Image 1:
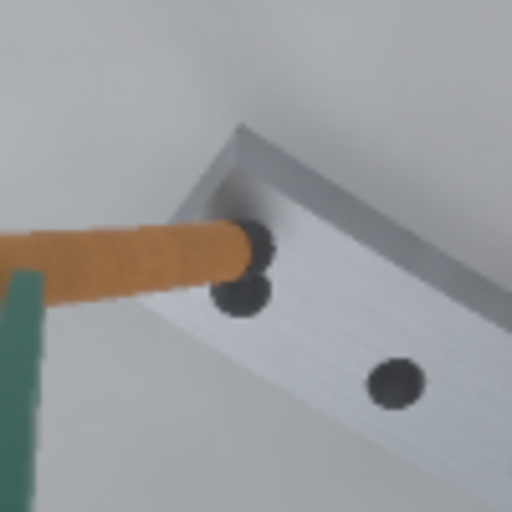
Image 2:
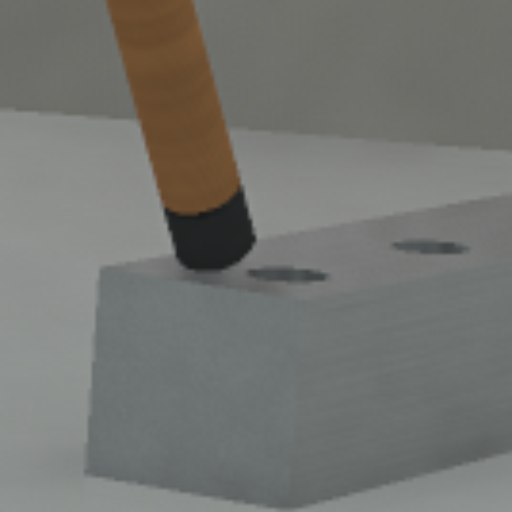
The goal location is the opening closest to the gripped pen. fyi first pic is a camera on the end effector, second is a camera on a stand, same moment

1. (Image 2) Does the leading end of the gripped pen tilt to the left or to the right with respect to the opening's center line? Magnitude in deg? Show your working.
Leading end at [217, 252]
30 mm back along its center line: [165, 59]
If it were straight, that would be at [234, 15]
The difference has a component of 64.4 px to the left
At about 8.18 px/mm, that's 64.4 / 8.18 = 7.9 mm
Its rear end leans asin(7.9 / 30) = 15° that way, so its leading end points to the right
=> right, 15°

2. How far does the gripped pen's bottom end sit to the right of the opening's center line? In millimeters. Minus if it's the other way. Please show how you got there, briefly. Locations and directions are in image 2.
Leading end at [217, 252], opening at [288, 275]
Gap along the axis ≈ 2.2 mm
Pushed straight in, it lands at [216, 269]
Its miss has a component of 72.0 px to the left
Scale that way ≈ 8.06 px/mm
Offset = 72.0 / 8.06 = 8.9 mm
=> -8.9

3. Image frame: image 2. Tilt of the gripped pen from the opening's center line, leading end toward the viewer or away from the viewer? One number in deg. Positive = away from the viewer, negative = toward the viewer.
+27
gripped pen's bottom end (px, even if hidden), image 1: [251, 248]
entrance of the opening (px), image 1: [241, 290]
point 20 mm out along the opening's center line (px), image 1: [236, 339]
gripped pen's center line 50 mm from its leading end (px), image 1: [76, 266]
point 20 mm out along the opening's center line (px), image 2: [299, 117]
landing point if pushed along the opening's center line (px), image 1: [251, 243]

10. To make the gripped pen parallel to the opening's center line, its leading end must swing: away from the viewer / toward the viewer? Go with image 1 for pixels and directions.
toward

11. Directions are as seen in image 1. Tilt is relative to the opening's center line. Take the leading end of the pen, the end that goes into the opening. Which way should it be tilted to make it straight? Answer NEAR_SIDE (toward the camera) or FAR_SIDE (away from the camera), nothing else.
NEAR_SIDE
